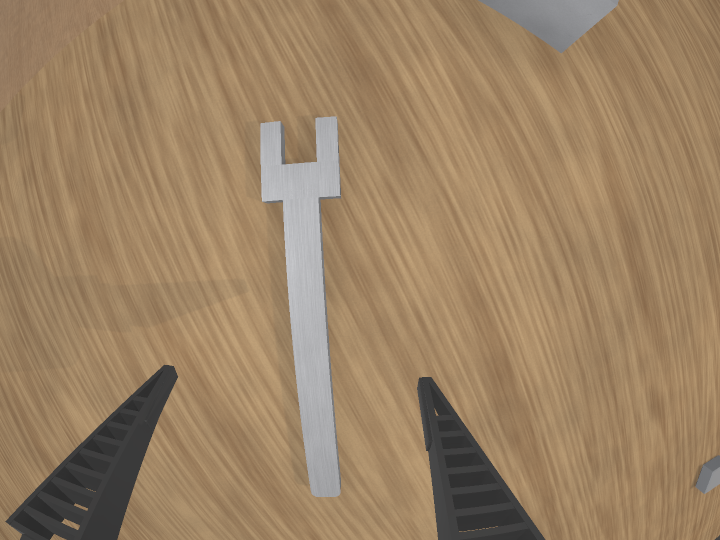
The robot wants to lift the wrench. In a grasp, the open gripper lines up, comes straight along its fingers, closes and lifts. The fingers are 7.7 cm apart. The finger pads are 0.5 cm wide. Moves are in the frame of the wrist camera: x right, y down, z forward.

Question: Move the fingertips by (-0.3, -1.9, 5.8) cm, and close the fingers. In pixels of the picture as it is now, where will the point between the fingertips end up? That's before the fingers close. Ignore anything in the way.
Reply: (307, 302)

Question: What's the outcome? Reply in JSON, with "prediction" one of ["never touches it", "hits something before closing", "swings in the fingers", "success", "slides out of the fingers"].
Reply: {"prediction": "success"}
